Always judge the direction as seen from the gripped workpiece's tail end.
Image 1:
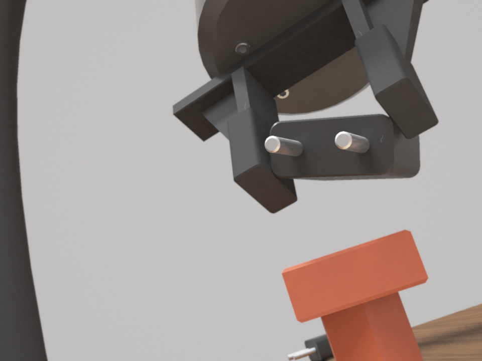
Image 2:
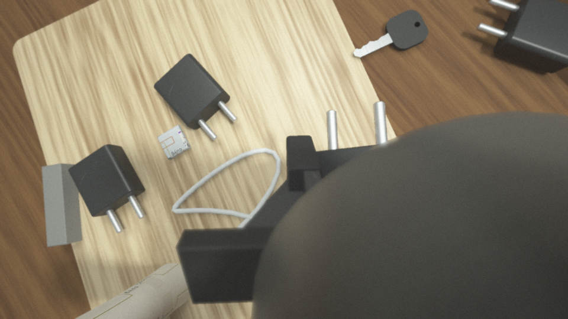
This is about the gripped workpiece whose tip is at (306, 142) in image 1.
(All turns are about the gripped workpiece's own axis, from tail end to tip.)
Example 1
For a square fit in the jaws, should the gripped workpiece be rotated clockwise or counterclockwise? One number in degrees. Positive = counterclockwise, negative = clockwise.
-26
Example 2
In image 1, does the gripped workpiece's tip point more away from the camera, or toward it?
Toward
